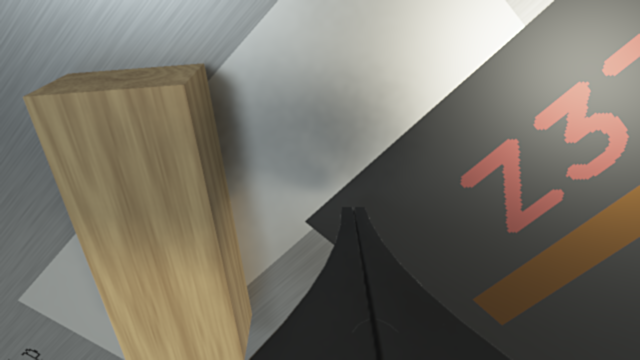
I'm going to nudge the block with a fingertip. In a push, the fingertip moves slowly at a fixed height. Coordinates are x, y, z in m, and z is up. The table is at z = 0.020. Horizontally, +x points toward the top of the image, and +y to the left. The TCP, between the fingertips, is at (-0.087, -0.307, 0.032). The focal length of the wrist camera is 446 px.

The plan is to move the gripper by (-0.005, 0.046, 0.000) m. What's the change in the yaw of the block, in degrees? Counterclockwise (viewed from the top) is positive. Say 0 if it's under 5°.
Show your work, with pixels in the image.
The push goes from (352, 214) to (174, 232).
In the image, it goes mostly left.
The center of mass is at (163, 230). Projected to the push's height, it's at (160, 235).
The push's line passes through the center of mass.
Pushing left, through the center of mass, slides it with almost no turn.
Answer: 0

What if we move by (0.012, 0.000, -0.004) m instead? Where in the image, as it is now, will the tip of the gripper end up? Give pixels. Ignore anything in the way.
(352, 164)

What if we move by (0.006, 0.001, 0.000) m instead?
(349, 194)
